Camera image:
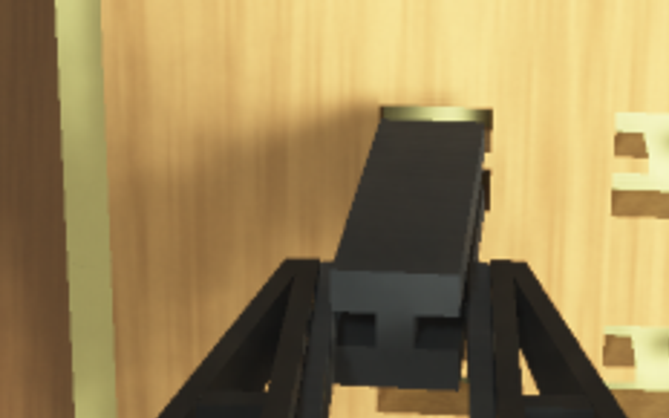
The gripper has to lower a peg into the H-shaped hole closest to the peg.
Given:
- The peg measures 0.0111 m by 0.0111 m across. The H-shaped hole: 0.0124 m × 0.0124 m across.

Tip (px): (432, 169)
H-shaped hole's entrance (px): (435, 159)
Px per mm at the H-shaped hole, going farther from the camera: 8.4
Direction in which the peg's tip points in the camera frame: [0.11, -0.29, 0.95]
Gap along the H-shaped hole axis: 8.3 mm
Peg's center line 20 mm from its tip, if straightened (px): (425, 250)
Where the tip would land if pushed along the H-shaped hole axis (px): (435, 139)
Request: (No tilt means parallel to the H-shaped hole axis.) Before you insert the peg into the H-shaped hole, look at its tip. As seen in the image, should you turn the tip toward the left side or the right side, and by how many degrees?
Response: The left side, 3 degrees
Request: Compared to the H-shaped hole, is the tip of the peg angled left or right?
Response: Right.
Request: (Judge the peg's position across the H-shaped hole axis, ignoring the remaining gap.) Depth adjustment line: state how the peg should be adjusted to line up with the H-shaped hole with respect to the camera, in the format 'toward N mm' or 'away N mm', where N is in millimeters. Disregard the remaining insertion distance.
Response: away 2.3 mm
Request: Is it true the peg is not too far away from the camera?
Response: Yes
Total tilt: 3°
